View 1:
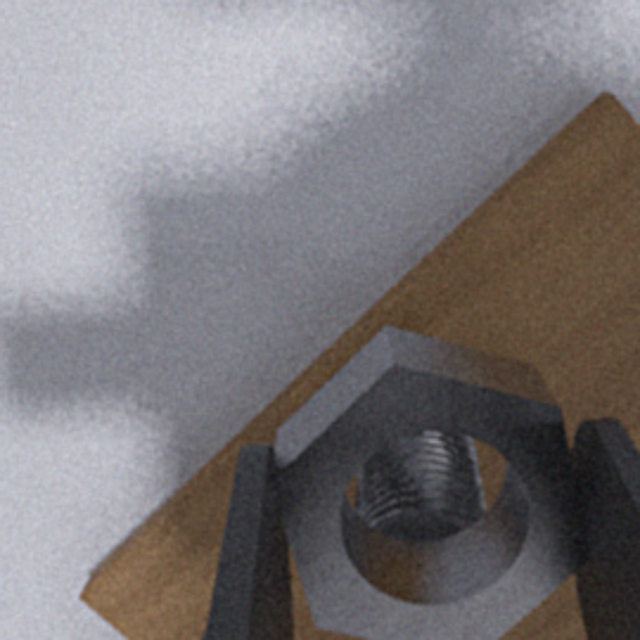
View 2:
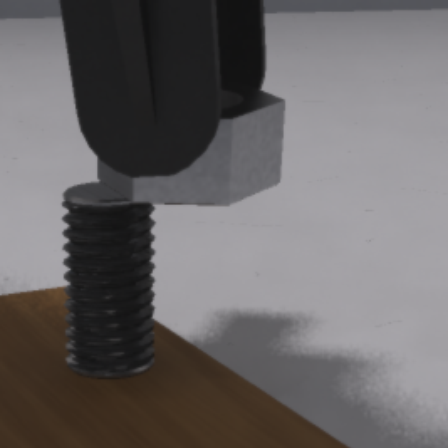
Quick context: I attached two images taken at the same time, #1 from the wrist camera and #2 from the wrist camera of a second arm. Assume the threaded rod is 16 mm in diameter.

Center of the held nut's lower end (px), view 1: x=423, y=465
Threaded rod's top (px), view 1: x=422, y=578
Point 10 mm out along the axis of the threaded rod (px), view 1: x=424, y=628
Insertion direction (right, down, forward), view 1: [0.02, -0.32, 0.95]
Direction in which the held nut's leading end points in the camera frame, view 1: [-0.04, -0.28, 0.96]
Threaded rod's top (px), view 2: x=108, y=190
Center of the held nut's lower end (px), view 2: x=187, y=182
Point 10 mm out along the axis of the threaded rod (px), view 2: x=107, y=130
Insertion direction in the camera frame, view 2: [0.06, 0.93, 0.37]
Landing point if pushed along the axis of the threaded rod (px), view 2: x=187, y=194
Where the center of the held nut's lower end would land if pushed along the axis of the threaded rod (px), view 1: x=422, y=458
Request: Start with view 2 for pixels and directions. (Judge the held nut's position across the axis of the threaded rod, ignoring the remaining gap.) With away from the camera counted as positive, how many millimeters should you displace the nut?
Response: 5 mm
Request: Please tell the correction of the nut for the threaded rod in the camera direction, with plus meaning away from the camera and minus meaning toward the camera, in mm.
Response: +5 mm
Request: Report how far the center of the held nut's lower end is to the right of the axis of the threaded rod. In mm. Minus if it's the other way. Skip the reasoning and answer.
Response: 13
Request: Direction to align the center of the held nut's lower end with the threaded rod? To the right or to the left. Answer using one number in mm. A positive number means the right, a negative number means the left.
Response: -13
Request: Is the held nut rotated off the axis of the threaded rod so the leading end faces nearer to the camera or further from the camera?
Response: Further
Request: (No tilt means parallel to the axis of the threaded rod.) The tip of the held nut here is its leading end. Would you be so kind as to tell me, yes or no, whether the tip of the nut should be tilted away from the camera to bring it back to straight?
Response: No
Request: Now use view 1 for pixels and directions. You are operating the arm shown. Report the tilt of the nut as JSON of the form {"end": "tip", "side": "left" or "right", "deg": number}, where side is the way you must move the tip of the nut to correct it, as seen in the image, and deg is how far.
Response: {"end": "tip", "side": "right", "deg": 3}
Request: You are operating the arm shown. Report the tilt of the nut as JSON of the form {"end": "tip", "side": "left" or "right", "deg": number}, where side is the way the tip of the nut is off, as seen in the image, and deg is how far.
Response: {"end": "tip", "side": "left", "deg": 3}
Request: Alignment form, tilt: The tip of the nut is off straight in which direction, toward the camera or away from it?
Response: The tip is off straight by 2° away from the camera.
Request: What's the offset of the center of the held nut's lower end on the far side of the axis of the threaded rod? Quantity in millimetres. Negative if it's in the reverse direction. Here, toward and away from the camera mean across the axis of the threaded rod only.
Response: -14
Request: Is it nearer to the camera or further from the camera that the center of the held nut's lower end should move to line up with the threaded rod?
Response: Further
